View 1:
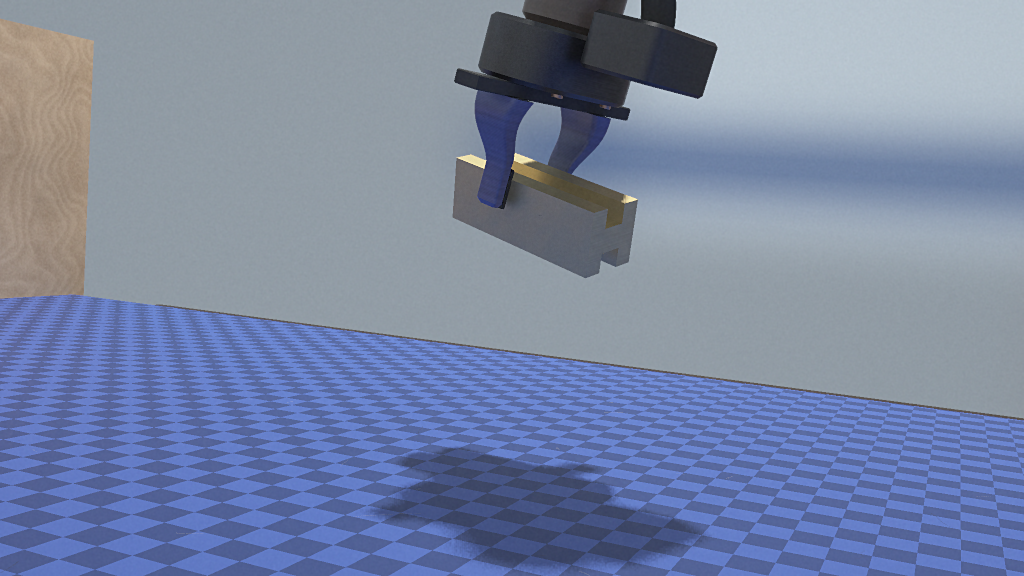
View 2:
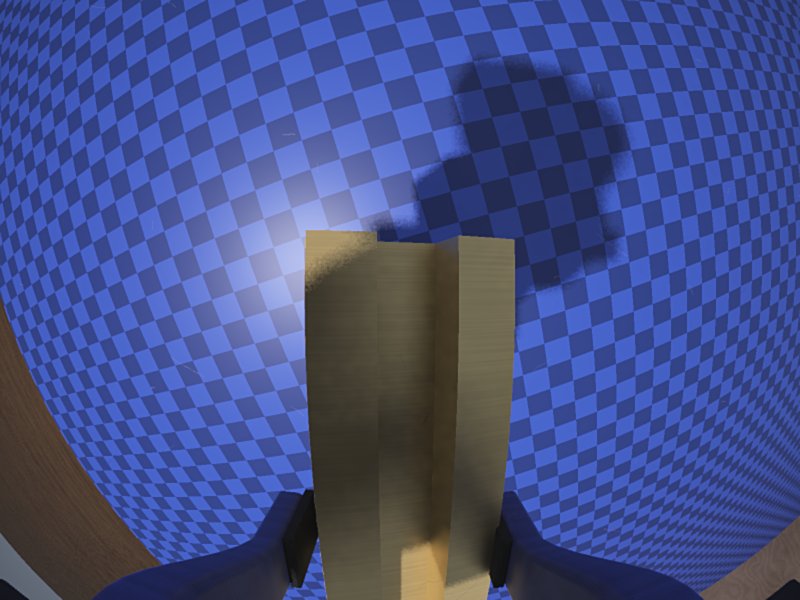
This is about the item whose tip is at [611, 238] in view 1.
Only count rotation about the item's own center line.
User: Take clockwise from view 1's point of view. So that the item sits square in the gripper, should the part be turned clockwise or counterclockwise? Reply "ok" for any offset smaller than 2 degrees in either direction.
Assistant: clockwise

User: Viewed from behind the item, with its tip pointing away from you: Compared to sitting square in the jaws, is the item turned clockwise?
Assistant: yes

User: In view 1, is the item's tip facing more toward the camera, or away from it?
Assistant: toward

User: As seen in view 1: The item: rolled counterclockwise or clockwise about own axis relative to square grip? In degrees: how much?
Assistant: 15 degrees counterclockwise
